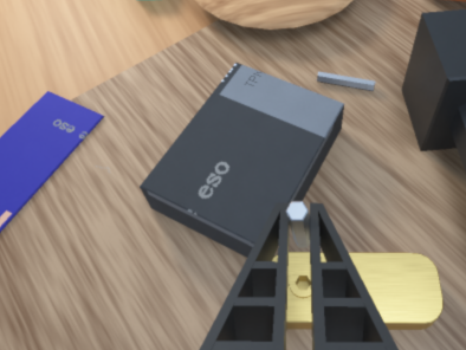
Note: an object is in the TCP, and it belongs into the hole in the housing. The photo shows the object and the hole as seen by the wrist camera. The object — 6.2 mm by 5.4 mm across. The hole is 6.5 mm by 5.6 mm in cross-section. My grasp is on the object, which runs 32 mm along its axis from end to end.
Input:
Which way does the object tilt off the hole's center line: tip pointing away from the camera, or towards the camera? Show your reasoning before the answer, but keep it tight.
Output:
If it were straight, the object would be seen about 22° from end-on
It's seen about 14° from end-on
Its upper end leans 22 - 14 = 8° towards the camera, so its tip points away from the camera
So: Away

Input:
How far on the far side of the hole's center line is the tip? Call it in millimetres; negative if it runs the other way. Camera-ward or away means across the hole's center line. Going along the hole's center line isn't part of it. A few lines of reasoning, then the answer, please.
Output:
Tip at x=303, y=239, hole at x=303, y=282
Gap along the axis ≈ 43.2 mm
Pushed straight in, it lands at x=302, y=281
Its miss has a component of 1.4 px away from the camera
Scale that way ≈ 2.53 px/mm
Offset = 1.4 / 2.53 = 0.6 mm
So: 0.6

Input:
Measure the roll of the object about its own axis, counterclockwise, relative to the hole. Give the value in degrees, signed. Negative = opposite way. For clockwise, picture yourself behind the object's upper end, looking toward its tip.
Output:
0

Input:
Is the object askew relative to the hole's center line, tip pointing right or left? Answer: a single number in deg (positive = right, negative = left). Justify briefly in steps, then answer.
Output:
Tip at x=303, y=239
30 mm back along its center line: x=297, y=213
If it were straight, that would be at x=303, y=198
The difference has a component of 5.9 px left
At about 3.58 px/mm, that's 5.9 / 3.58 = 1.6 mm
Its upper end leans asin(1.6 / 30) = 3° that way, so its tip points right
So: 3
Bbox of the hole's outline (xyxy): [295, 275, 310, 290]
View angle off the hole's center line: 17 degrees
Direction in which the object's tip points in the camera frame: [0.07, 0.49, 0.87]
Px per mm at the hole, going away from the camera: 2.5
